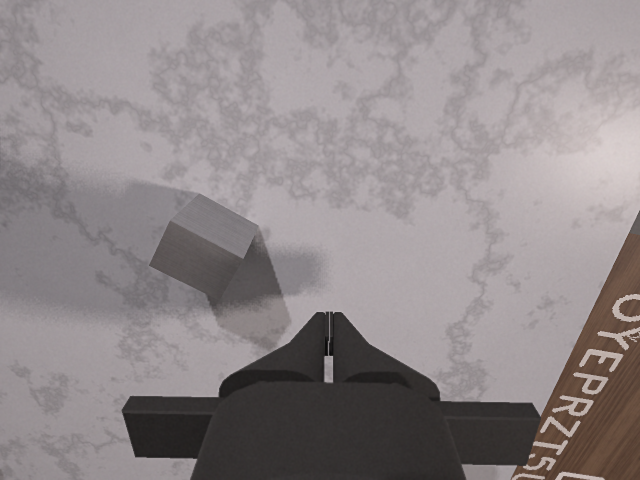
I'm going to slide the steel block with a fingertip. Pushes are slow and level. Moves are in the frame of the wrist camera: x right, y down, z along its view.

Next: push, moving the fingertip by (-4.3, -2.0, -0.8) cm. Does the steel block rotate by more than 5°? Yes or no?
Yes
